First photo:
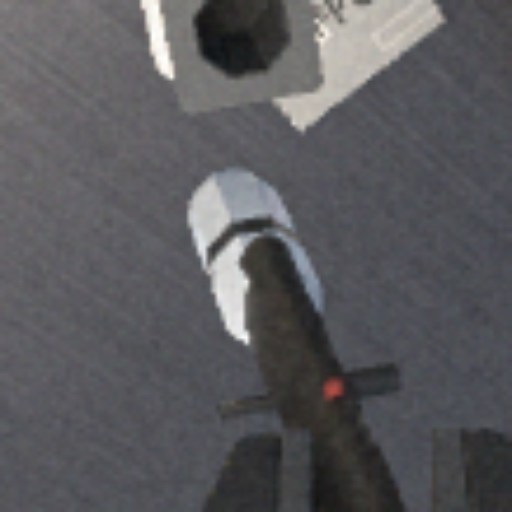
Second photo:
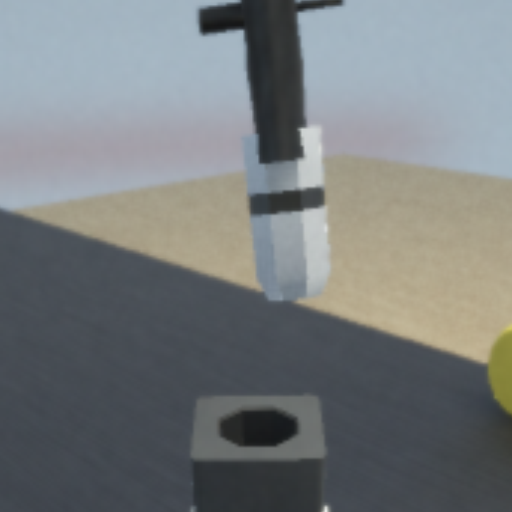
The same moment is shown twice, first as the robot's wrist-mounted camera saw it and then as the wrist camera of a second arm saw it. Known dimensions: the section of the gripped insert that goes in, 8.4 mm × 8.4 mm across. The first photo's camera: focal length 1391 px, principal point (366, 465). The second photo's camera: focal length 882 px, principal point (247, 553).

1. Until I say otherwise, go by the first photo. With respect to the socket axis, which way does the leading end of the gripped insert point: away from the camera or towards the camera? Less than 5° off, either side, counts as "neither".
towards

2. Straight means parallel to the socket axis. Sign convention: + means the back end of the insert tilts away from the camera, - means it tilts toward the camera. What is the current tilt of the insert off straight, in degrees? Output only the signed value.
+14

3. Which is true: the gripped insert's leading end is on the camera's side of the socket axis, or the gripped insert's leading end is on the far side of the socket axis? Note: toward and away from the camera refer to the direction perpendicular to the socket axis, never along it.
far side

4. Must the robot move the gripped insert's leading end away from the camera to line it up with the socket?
no

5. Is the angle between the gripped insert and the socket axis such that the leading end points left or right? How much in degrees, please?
4° left

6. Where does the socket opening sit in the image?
(242, 31)

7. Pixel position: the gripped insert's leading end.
(227, 197)

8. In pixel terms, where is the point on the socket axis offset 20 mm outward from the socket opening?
(268, 95)

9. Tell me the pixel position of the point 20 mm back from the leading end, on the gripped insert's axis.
(281, 325)

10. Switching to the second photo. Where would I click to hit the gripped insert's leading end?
(295, 296)

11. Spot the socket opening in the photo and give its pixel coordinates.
(258, 425)

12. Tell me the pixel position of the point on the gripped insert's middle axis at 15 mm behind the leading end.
(283, 158)

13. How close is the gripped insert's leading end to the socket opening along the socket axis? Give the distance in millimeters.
10.2 mm

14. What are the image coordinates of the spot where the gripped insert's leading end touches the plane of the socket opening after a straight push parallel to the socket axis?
(294, 375)

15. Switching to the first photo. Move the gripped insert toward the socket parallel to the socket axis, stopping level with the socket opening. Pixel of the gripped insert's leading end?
(217, 159)
